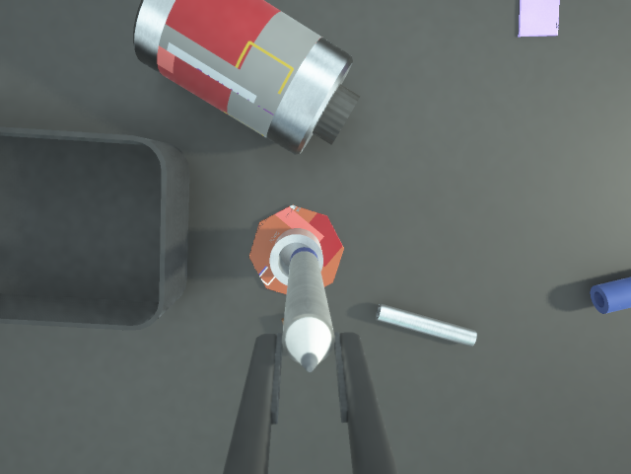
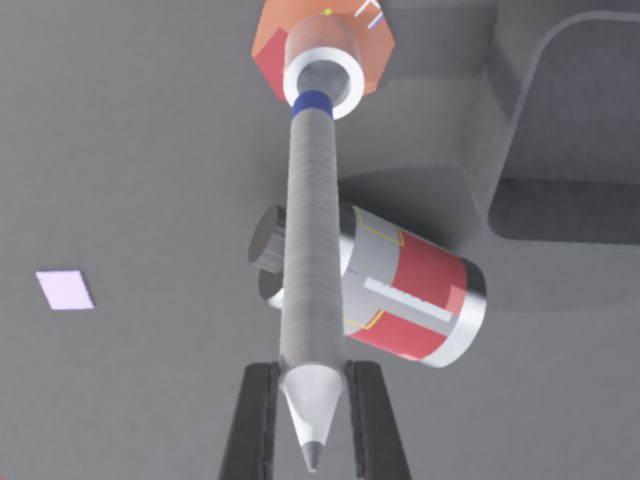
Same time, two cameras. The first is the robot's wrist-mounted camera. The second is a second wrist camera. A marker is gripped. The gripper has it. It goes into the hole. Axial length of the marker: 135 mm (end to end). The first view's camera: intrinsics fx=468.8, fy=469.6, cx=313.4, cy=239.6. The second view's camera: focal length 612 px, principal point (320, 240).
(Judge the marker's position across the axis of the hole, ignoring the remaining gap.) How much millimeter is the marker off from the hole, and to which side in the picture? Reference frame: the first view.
4.1 mm to the right
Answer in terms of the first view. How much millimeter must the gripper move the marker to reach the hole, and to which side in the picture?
4.1 mm to the left
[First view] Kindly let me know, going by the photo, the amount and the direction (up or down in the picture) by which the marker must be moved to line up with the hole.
Down, 2.4 mm
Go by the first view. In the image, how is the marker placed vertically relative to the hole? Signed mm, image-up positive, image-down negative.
+2.4 mm
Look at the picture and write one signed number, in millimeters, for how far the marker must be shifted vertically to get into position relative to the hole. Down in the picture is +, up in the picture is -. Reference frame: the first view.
+2.4 mm
